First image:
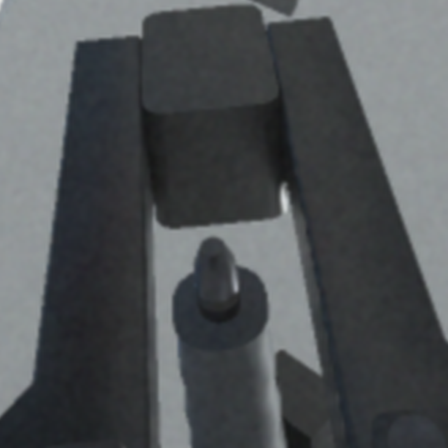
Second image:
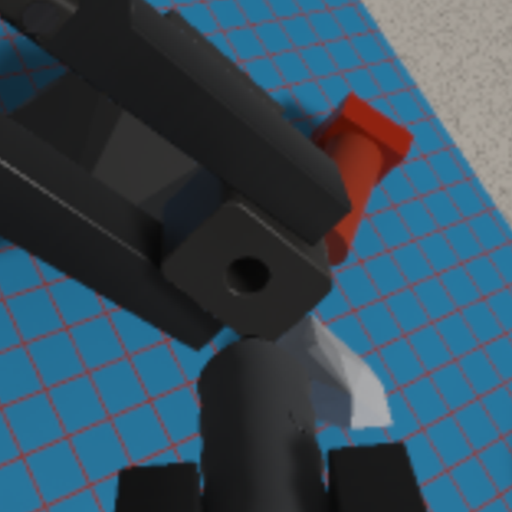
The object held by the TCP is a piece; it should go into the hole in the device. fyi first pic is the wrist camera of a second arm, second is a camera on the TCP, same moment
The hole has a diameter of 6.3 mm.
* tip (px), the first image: (212, 245)
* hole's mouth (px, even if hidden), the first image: (217, 164)
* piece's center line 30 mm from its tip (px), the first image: (236, 432)
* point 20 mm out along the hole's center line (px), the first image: (228, 294)
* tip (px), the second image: (250, 344)
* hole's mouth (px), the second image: (246, 276)
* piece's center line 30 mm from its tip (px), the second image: (265, 500)
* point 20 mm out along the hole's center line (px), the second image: (254, 363)
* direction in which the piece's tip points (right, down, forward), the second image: [-0.05, -0.33, 0.94]
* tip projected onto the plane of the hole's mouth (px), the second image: (245, 288)
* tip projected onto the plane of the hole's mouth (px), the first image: (204, 159)
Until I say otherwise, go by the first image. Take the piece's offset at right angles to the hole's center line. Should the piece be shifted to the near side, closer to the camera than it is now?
Yes
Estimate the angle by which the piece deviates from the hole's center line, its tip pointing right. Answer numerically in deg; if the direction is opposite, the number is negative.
-2
